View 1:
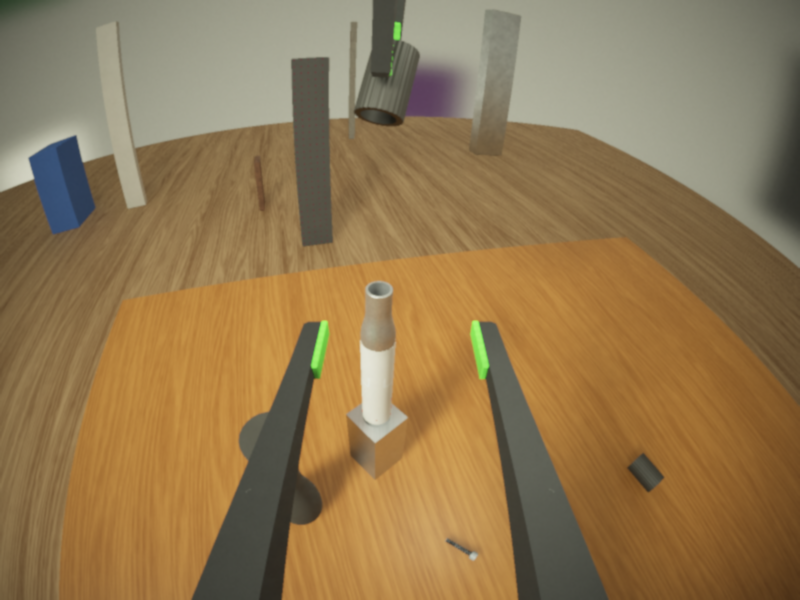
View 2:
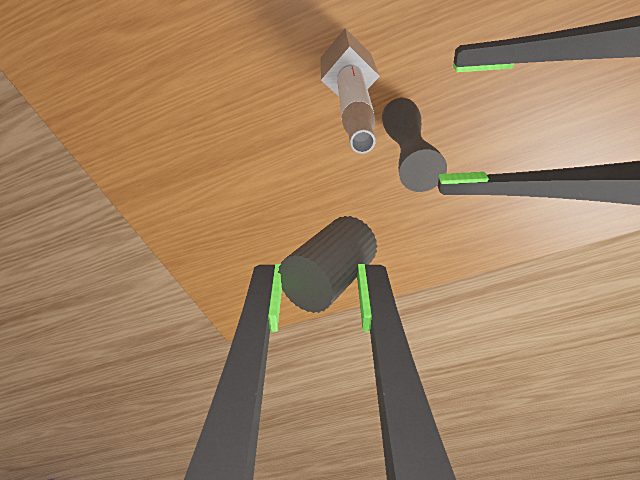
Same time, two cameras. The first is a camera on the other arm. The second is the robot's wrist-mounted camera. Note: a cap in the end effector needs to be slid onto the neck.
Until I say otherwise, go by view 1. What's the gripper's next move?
Tilt the cap's rear end 11° to the left and 31° nearer to the camera, pivoting on its leading end. Shift the cap 2 mm to the right and 10 mm nearer to the camera. Then guide it straight on.
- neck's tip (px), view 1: [379, 288]
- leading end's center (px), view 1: [378, 117]
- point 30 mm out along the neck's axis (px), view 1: [380, 229]
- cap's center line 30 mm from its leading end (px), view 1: [396, 51]
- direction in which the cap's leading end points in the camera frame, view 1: [-0.22, 0.97, 0.13]
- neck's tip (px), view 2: [362, 142]
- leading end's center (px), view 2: [351, 241]
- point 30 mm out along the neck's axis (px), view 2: [368, 172]
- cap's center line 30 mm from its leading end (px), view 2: [304, 284]
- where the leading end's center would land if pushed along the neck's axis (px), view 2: [342, 148]
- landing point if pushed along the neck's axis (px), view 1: [374, 275]
